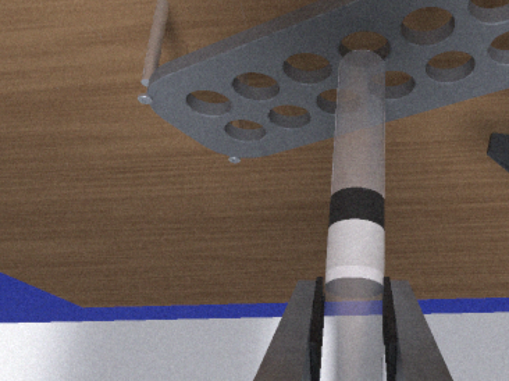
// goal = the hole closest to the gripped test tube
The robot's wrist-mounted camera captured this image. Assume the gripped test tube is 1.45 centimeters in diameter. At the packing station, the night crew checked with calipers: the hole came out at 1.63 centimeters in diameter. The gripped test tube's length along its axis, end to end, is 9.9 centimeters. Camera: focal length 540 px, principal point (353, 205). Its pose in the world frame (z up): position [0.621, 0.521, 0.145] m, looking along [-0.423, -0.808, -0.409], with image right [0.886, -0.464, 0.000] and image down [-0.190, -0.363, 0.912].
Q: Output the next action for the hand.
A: Tilt the gripped test tube's rear end 5° to the far side, pivoting on its leading end. Shift the gripped test tube 0.7 mm right. Then guide it straight in.
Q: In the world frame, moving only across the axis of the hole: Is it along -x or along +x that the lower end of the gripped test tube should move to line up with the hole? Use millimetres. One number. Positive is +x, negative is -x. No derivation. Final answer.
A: 0.6
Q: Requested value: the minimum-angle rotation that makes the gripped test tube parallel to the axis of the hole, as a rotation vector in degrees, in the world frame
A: [6, -1, 0]
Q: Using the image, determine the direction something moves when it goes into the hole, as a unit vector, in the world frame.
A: [0.00, 0.00, -1.00]
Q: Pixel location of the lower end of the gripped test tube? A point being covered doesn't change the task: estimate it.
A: (362, 64)
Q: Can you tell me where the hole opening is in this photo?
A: (364, 50)
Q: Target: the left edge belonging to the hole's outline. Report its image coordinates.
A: (338, 50)
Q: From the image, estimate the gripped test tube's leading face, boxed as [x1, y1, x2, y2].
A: [341, 49, 383, 79]
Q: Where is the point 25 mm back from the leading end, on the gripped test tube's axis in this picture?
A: (360, 128)
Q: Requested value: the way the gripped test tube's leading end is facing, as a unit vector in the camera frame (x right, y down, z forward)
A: [0.03, -0.87, 0.49]
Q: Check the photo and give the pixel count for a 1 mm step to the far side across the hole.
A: 2.1
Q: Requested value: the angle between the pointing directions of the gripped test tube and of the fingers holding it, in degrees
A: 35
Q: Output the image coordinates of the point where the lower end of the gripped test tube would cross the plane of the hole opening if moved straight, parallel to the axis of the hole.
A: (362, 50)
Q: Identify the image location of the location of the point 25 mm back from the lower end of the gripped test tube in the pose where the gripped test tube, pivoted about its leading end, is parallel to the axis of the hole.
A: (362, 133)
